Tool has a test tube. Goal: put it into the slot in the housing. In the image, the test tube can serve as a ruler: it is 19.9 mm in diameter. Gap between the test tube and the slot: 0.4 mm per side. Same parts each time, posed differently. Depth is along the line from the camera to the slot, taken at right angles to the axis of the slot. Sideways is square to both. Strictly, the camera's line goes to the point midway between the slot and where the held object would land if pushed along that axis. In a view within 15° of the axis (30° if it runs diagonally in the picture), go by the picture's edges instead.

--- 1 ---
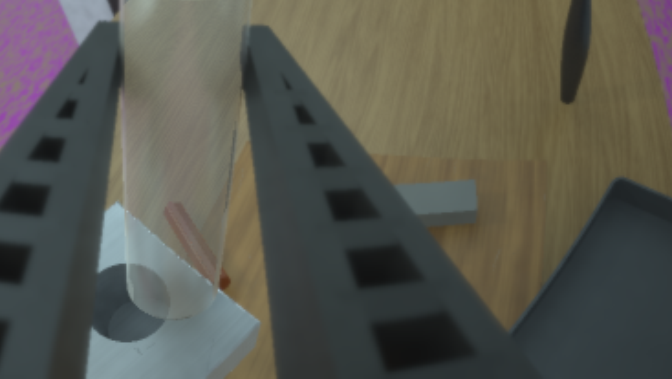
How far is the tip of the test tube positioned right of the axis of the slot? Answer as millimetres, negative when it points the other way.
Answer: 11.1
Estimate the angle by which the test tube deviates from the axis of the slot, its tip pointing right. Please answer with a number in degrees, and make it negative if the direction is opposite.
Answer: -13
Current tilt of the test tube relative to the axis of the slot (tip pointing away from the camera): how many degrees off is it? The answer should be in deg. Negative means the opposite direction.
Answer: -16

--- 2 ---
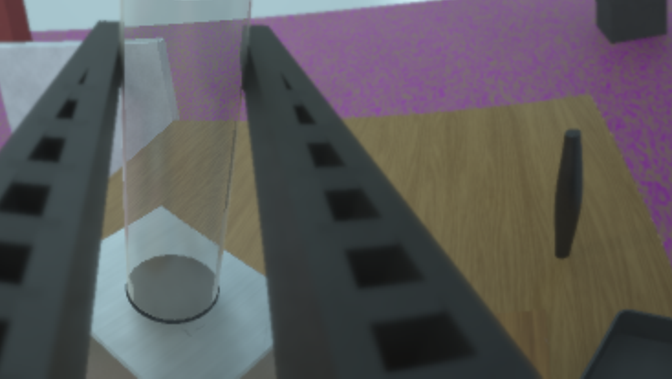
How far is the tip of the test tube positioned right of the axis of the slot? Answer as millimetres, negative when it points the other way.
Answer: 0.0
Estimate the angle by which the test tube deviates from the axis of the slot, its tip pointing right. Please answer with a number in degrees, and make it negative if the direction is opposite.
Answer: 0
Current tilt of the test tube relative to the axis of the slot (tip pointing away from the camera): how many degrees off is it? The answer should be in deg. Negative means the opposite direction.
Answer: 3

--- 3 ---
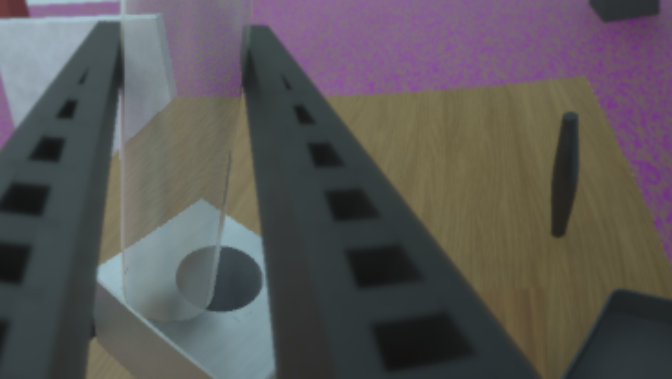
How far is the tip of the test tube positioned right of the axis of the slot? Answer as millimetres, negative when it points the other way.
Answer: -11.4
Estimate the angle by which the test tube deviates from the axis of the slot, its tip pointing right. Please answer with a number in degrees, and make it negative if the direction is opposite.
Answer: -1
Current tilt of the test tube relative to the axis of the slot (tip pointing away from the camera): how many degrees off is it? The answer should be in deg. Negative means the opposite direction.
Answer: -1

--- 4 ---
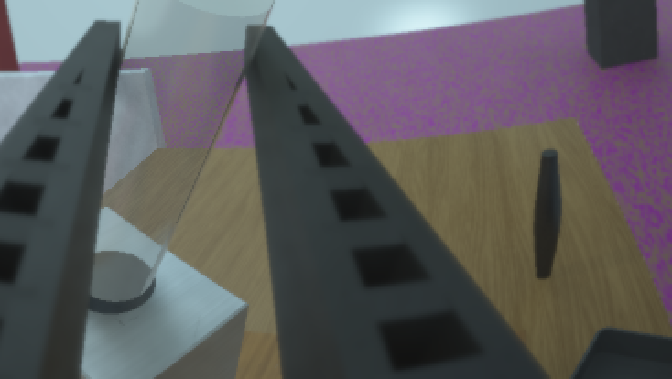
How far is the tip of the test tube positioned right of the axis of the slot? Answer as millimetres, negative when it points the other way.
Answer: 0.0
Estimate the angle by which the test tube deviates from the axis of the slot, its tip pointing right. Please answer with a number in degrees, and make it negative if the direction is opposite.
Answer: -12
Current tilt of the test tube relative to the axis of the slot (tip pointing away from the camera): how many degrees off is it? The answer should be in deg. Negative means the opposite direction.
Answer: 11

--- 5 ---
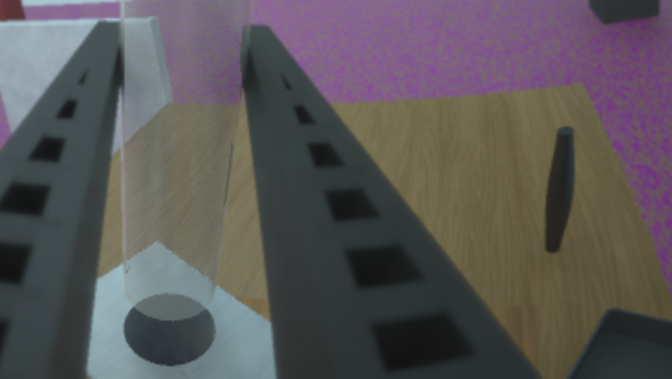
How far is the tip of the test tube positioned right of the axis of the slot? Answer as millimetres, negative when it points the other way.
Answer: -0.4
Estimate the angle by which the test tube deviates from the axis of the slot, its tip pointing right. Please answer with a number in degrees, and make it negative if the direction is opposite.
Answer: -1
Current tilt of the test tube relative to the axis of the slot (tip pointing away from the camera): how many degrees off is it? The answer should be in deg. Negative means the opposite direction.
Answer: 0
